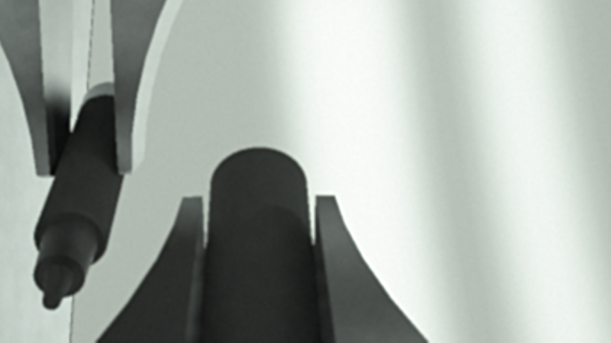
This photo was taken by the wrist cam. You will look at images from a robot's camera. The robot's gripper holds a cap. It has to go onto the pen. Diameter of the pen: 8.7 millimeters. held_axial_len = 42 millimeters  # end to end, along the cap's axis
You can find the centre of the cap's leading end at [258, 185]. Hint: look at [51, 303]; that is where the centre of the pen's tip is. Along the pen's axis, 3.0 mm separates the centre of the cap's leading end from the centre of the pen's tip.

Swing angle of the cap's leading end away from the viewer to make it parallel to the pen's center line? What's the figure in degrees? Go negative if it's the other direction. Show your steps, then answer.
If it were straight, the cap would be seen about 33° from end-on
It's seen about 39° from end-on
Its back end leans 39 - 33 = 6° away from the viewer, so its leading end points toward the viewer
So: 6

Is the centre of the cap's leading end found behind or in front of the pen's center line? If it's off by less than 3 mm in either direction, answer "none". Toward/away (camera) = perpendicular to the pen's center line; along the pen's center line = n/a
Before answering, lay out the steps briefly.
Leading end at [258, 185], pen at [51, 303]
Gap along the axis ≈ 3.0 mm
Pushed straight on, it lands at [258, 173]
Its miss has a component of 157.4 px toward the viewer
Scale that way ≈ 6.05 px/mm
Offset = 157.4 / 6.05 = 26.0 mm
So: in front

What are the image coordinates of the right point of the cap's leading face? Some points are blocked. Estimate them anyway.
[306, 192]

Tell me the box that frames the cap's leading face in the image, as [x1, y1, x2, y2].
[210, 145, 307, 224]

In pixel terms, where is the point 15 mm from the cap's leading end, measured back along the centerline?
[259, 268]

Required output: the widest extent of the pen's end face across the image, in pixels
18 px

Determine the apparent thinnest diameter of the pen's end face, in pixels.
15 px

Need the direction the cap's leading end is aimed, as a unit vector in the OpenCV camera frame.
[-0.01, -0.40, 0.92]
